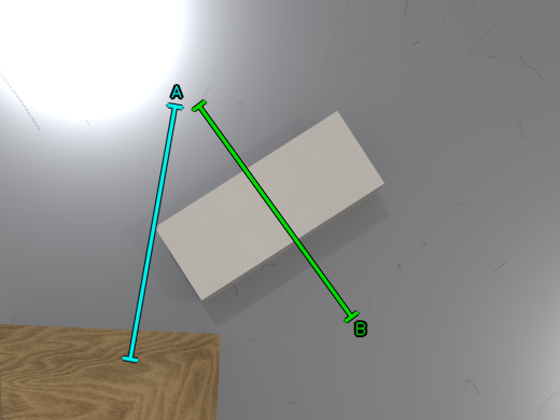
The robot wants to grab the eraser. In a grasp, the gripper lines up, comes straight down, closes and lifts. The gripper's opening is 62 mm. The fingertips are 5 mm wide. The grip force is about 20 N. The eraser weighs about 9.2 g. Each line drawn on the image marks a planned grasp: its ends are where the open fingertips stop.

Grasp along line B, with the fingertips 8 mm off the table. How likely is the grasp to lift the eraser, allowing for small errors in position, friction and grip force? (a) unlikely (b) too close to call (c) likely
c
